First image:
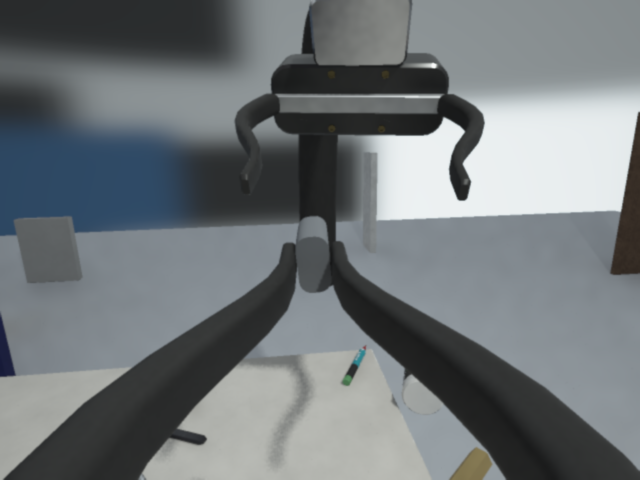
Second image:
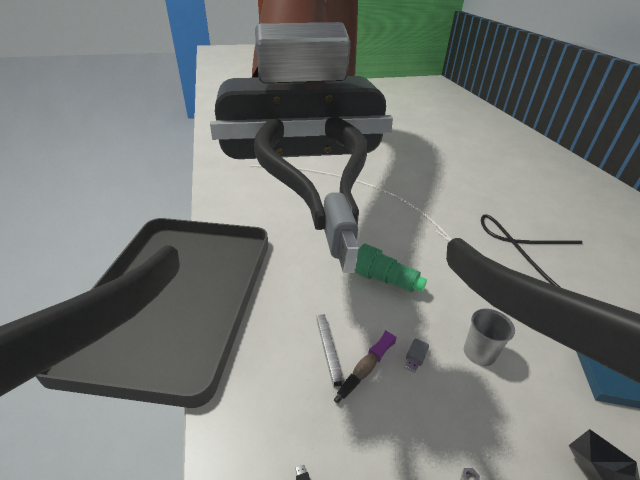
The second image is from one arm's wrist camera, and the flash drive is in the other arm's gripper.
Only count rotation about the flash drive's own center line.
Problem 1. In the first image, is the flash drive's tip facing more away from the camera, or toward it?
away

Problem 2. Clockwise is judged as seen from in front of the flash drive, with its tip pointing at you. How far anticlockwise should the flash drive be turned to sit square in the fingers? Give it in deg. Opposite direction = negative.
+4

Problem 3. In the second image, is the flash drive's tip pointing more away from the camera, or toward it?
toward
